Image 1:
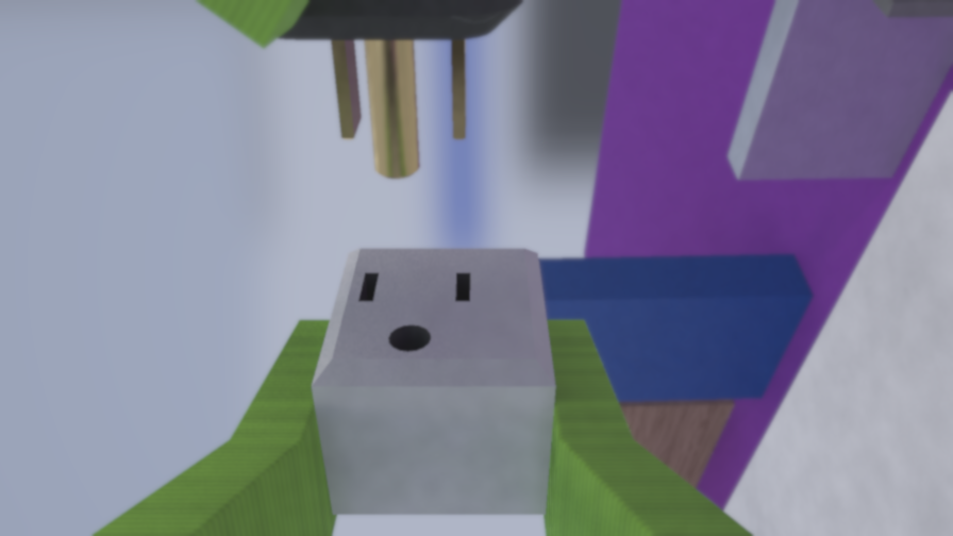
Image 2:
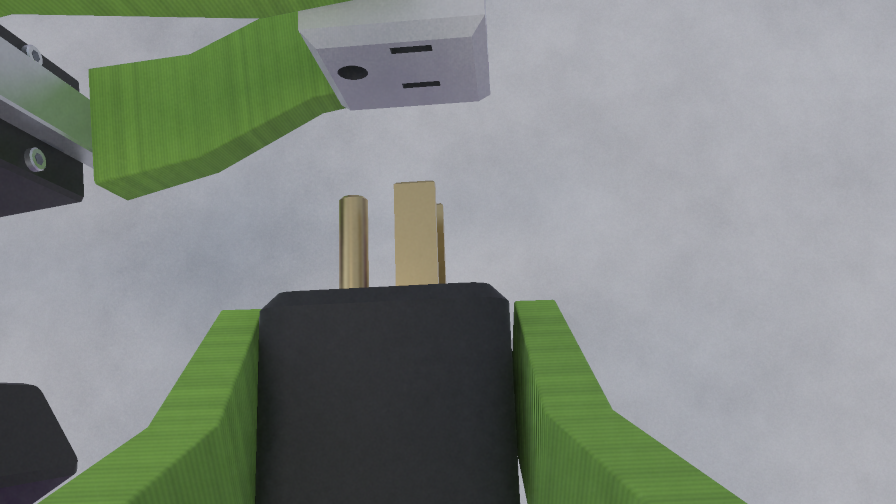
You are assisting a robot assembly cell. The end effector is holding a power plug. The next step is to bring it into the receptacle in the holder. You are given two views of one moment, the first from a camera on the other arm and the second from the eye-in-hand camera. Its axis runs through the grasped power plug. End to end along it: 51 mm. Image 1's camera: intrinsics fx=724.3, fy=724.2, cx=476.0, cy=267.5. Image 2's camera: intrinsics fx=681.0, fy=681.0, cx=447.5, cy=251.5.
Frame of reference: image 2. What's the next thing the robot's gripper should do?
It's lined up and straight, so guide it straight in.
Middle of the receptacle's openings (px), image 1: (413, 309)
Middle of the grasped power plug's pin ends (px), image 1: (402, 148)
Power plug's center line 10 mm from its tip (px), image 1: (396, 59)
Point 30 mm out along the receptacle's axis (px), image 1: (399, 82)
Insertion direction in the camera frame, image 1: [0.00, 0.84, 0.55]
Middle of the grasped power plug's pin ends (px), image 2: (388, 195)
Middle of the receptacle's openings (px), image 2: (386, 70)
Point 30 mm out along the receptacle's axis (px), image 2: (389, 241)
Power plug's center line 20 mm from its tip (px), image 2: (391, 318)
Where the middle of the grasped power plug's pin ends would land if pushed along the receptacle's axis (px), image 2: (386, 69)
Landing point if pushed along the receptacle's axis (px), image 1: (411, 309)
